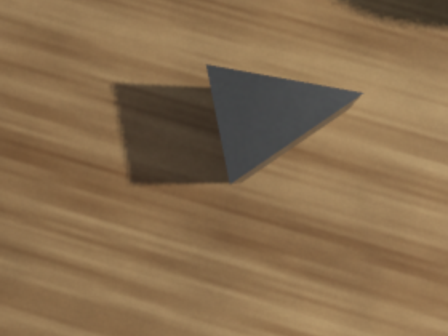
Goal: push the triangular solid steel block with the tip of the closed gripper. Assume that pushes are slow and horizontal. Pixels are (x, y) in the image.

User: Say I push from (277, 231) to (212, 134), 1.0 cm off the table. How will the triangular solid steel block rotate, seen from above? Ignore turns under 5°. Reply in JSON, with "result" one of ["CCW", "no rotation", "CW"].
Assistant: {"result": "CW"}

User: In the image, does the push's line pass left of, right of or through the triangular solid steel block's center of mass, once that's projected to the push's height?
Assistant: Left of it

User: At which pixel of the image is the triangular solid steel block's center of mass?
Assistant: (268, 120)
